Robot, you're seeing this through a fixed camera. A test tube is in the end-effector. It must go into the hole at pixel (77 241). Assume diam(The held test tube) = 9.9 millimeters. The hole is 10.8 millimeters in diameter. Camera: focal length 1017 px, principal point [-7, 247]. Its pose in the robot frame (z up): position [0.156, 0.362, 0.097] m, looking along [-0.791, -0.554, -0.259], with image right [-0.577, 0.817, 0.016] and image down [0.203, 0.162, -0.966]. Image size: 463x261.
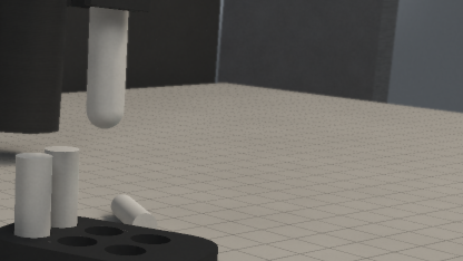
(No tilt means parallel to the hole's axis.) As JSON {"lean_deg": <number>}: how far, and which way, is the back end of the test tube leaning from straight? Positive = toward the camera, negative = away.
{"lean_deg": -3}
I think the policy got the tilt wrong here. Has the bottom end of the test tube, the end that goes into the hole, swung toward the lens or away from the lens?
toward
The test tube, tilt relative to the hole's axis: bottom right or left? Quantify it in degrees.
0 degrees
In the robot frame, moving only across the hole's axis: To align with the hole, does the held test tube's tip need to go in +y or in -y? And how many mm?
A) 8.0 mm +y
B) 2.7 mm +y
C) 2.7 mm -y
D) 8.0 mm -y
C
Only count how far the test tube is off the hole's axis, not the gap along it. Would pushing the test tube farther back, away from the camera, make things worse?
Yes
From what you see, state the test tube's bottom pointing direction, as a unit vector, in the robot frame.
[0.04, 0.03, -1.00]
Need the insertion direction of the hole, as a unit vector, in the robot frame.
[0.00, 0.00, -1.00]
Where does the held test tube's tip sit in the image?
[104, 128]
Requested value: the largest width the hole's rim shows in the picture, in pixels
40 px
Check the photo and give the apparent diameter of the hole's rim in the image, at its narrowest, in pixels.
10 px
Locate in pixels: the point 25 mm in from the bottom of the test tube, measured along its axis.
[108, 30]
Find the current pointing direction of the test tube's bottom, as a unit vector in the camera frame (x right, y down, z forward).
[-0.02, 0.98, 0.21]
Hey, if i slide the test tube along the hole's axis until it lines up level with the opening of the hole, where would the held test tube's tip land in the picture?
[99, 237]
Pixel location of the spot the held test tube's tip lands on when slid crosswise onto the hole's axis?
[81, 130]
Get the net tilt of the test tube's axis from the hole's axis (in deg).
3 degrees
